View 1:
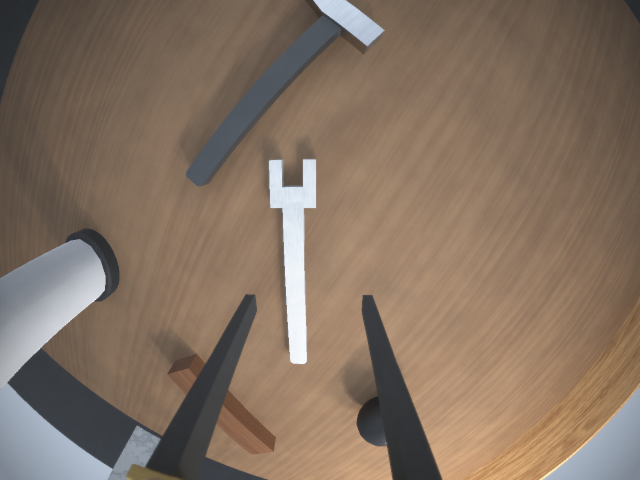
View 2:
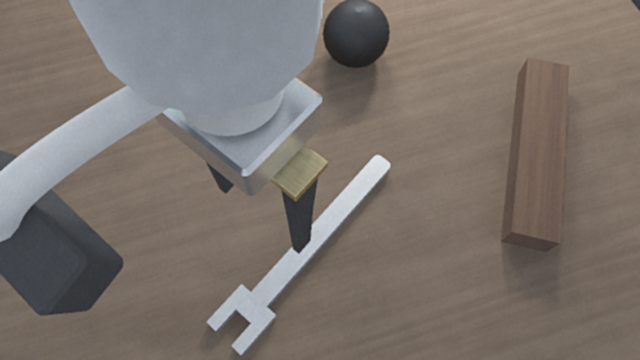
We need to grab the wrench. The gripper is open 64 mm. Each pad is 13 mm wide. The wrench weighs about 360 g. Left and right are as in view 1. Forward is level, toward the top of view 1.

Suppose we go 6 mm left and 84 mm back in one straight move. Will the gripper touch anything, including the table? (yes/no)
no
